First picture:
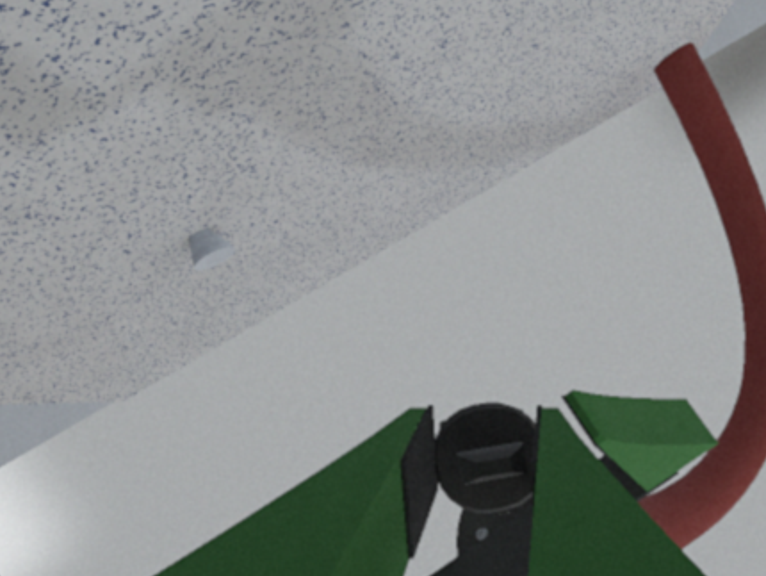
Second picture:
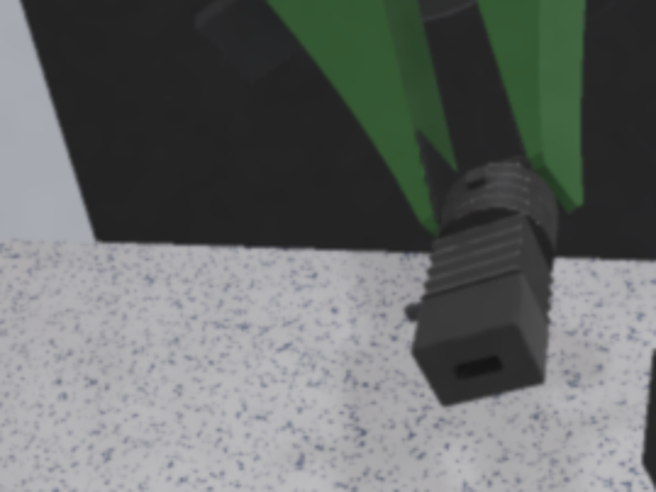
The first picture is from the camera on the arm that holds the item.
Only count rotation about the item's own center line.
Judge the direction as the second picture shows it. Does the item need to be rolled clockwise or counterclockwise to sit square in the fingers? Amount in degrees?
Counterclockwise, 9.3°
